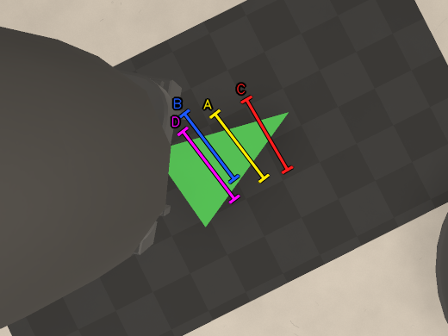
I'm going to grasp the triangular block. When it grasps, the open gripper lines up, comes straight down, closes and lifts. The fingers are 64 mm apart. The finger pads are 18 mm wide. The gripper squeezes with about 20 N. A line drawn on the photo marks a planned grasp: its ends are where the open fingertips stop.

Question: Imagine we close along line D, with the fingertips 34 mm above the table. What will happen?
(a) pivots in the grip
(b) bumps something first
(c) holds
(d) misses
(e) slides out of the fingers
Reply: c
